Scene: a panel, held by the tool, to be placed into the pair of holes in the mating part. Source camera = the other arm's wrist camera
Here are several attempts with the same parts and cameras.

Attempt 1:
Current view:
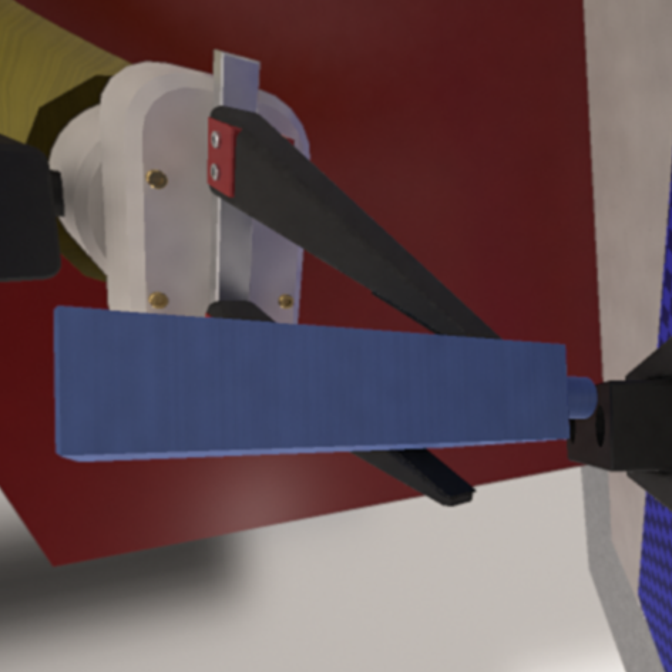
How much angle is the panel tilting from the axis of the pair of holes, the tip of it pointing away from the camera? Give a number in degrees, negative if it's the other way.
26
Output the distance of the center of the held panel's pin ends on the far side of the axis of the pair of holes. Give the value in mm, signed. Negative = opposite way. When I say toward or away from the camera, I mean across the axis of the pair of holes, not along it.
-4.9

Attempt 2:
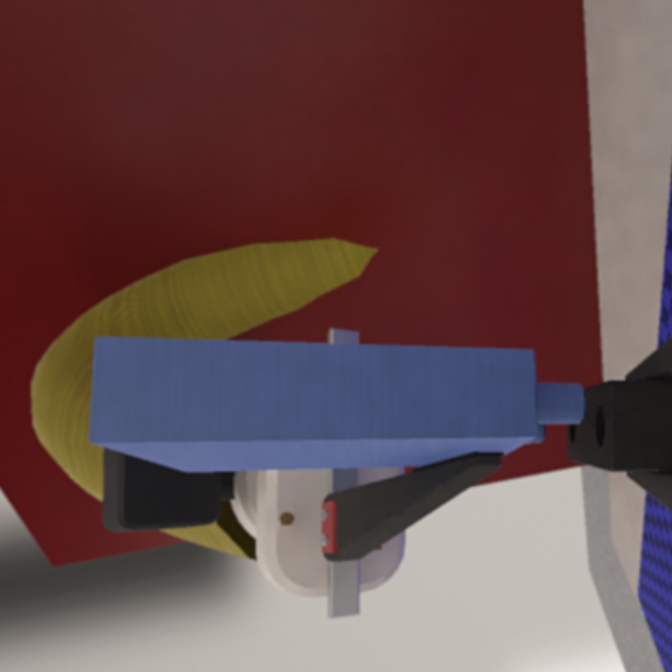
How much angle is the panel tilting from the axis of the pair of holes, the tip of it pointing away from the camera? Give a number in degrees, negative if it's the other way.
7
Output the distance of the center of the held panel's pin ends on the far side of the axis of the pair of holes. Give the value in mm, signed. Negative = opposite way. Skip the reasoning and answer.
0.1

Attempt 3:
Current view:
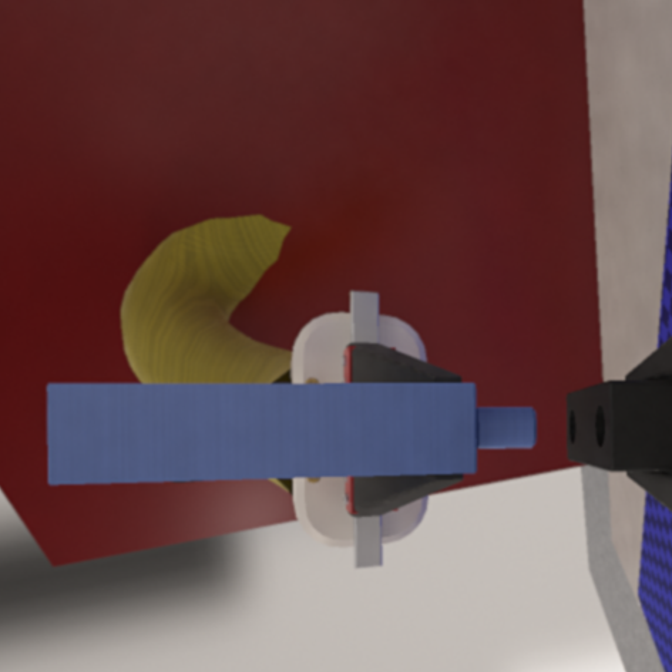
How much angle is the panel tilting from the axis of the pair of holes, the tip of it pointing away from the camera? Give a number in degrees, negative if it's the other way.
0
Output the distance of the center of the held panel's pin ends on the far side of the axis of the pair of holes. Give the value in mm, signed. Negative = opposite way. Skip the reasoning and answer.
0.0

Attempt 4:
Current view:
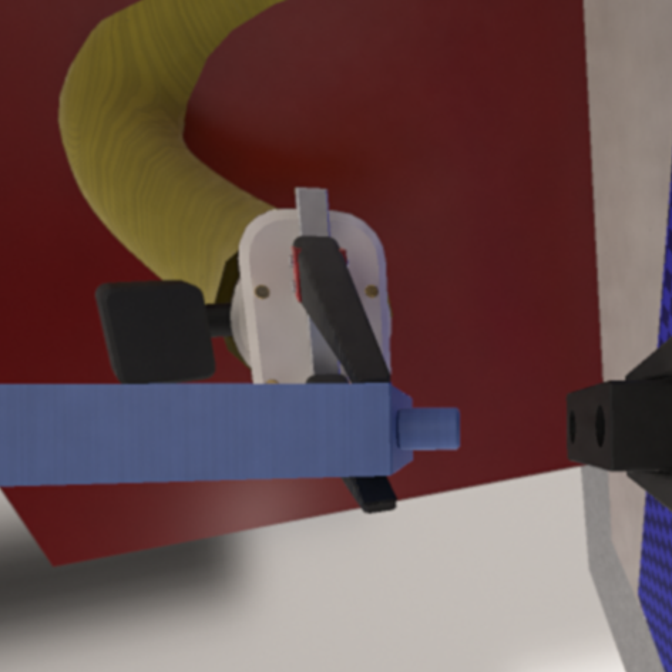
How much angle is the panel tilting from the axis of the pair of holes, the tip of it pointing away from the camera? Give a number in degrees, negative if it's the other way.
0
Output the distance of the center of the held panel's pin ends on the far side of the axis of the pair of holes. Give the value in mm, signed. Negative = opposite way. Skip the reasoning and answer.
0.0

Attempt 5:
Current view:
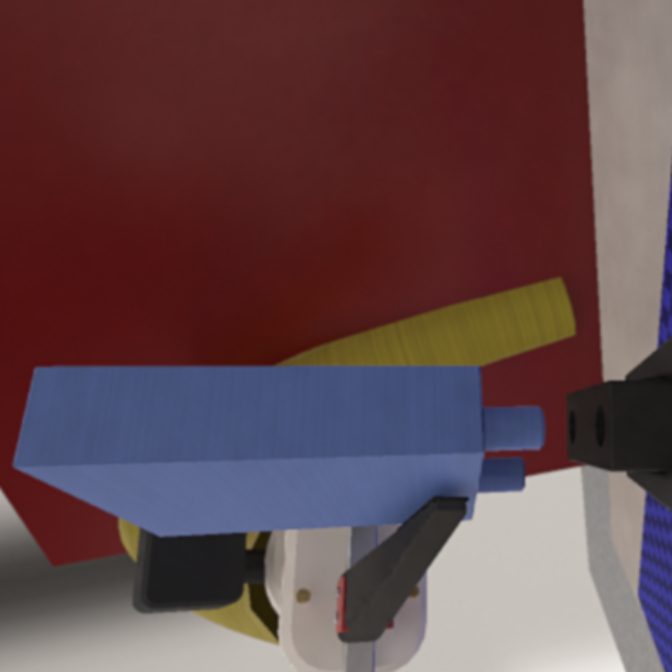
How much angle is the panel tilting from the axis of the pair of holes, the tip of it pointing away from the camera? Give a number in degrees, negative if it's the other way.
1
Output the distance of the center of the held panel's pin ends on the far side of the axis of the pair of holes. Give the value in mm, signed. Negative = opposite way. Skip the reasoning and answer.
-6.3

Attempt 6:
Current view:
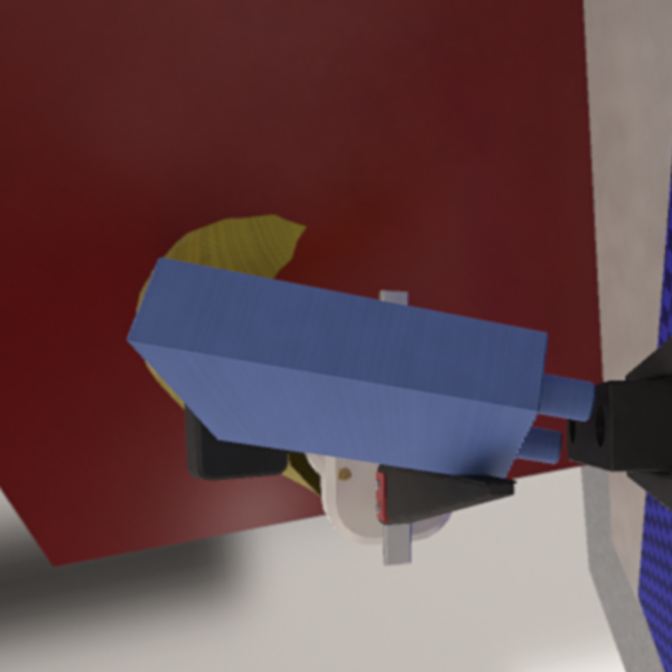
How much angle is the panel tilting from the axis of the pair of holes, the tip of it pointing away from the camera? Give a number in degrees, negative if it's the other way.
0
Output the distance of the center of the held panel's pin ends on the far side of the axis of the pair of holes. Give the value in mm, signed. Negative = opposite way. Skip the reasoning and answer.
0.0

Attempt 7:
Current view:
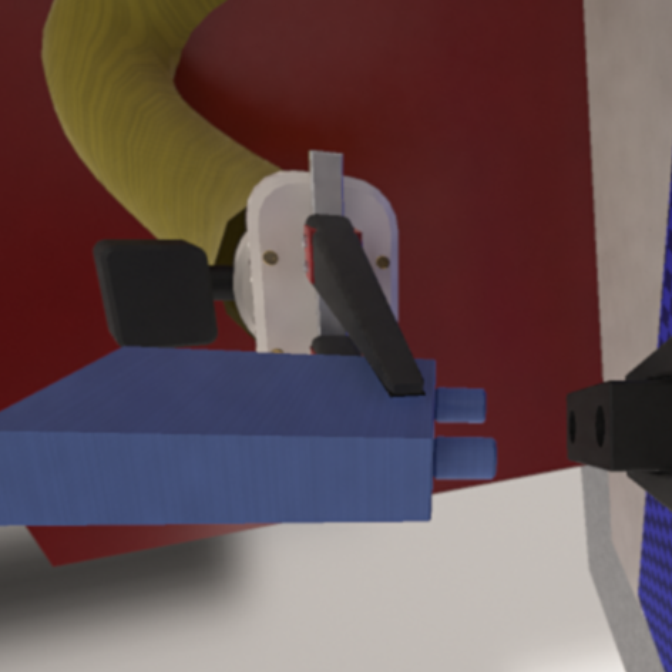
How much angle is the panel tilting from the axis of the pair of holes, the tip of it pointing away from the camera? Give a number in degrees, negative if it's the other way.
2
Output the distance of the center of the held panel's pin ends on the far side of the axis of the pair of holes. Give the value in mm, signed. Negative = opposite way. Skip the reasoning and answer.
-2.6

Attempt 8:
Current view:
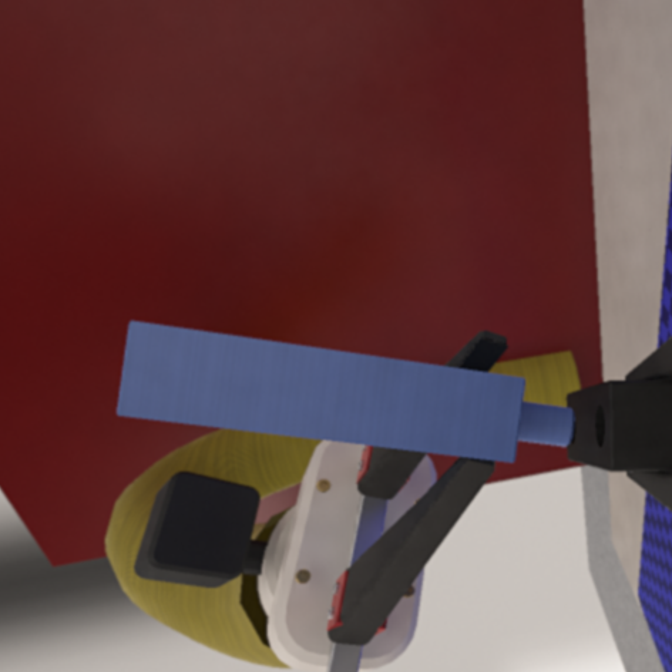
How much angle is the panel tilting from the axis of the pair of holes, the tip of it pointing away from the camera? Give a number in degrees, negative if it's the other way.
0
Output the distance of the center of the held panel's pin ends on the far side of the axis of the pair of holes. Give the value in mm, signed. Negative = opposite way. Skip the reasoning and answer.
4.6
